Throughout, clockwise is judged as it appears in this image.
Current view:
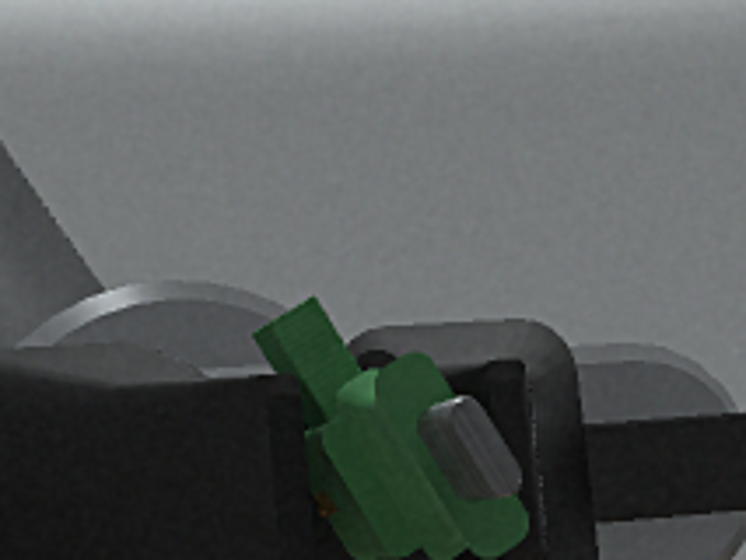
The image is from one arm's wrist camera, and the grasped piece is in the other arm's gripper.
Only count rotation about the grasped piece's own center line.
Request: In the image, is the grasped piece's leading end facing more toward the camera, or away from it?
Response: toward
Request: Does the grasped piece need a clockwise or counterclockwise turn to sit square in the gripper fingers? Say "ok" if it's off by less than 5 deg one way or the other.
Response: clockwise
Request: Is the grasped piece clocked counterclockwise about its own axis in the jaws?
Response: yes
